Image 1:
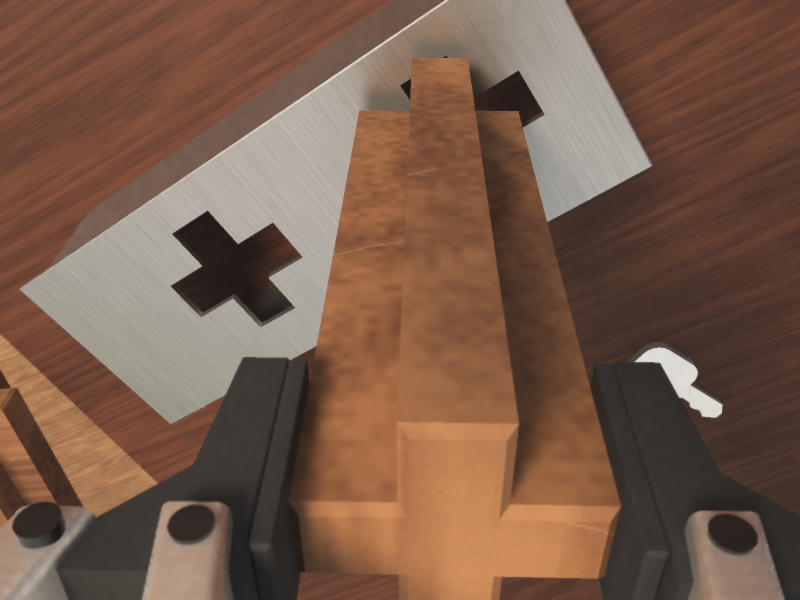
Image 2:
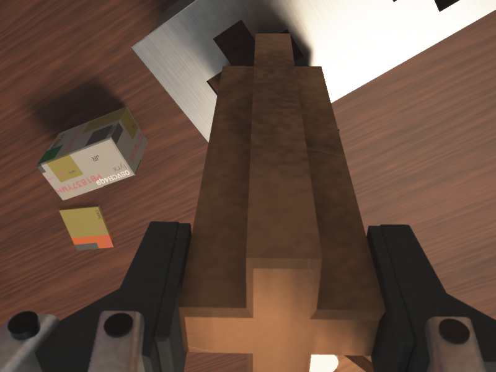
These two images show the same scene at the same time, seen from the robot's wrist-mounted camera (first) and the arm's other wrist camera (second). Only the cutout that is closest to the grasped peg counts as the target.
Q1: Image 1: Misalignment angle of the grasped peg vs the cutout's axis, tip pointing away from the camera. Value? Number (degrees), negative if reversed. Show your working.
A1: Tip at (437,133)
50 mm back along its center line: (441,241)
If it were straight, that would be at (441,241)
The difference has a component of 0.0 px away from the camera
At about 4.68 px/mm, that's 0.0 / 4.68 = 0.0 mm
Its tail end leans asin(0.0 / 50) = 0° that way
So: 0
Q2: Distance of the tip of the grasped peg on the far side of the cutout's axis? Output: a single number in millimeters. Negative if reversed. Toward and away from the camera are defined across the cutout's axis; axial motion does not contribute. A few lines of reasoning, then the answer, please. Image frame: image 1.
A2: Image 1: tip at (437,133), cutout at (464,133)
Image 2: tip at (271,80), cutout at (254,69)
Let g be the gap along the axis, d the offset away from image 1's camera, and s the offset to the right in image 1
s ≈ -6.3 mm
In image 1 it looks -0.7 mm out along the axis: 0.39 g + 0.92 d + 0.04 s = -0.7
In image 2 it looks 3.9 mm out along the axis: 0.36 g - 0.92 d + 0.12 s = 3.9
Solving: g = 5.6 mm, d = -2.9 mm
So: -2.9
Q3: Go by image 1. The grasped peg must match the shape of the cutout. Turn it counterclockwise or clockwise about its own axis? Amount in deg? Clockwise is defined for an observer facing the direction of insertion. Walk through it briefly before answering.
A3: Across its tip, its midline runs from (365,133) to (510,134)
Matched to the cutout, that would run from (378,170) to (501,95)
So it's rolled about 34° clockwise
So: counterclockwise, 34°
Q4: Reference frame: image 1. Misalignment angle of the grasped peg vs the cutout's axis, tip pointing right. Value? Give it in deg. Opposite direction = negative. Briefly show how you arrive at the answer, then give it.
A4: Tip at (437,133)
50 mm back along its center line: (441,241)
If it were straight, that would be at (441,241)
The difference has a component of 0.0 px right
At about 5.42 px/mm, that's 0.0 / 5.42 = 0.0 mm
Its tail end leans asin(0.0 / 50) = 0° that way
So: 0
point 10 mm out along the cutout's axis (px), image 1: (466,150)
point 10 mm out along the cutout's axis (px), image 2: (254,79)
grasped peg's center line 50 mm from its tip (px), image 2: (273,146)
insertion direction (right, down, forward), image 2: [0.03, -0.58, 0.82]
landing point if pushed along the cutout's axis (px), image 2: (271,75)
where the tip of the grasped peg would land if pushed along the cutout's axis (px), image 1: (437,124)
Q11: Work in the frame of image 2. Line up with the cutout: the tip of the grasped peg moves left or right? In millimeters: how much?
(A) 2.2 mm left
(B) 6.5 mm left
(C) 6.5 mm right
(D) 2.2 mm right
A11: B
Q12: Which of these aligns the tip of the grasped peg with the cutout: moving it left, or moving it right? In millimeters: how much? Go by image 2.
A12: left, 6.5 mm
